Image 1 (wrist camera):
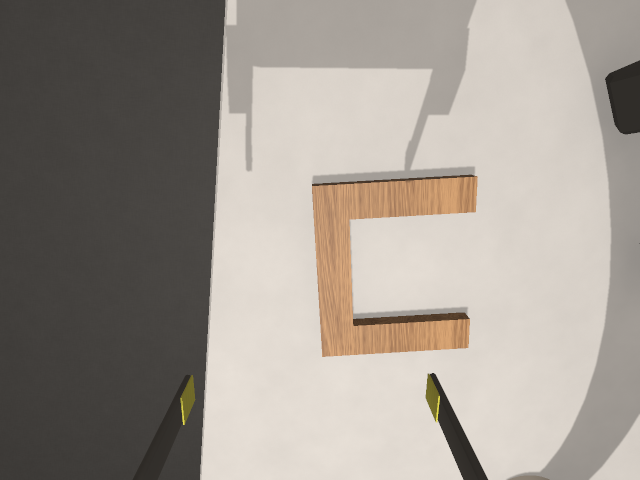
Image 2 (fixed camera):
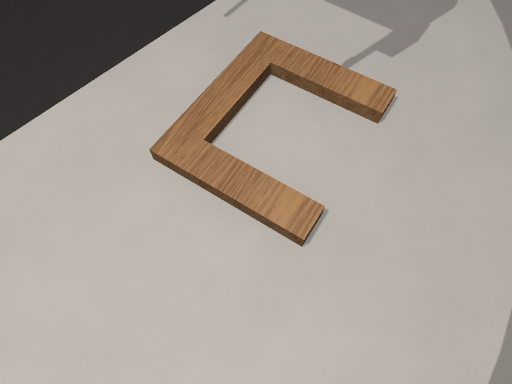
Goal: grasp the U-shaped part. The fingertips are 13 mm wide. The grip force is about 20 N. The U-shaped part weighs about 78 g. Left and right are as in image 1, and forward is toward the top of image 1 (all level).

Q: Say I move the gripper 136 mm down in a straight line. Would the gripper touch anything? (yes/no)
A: no
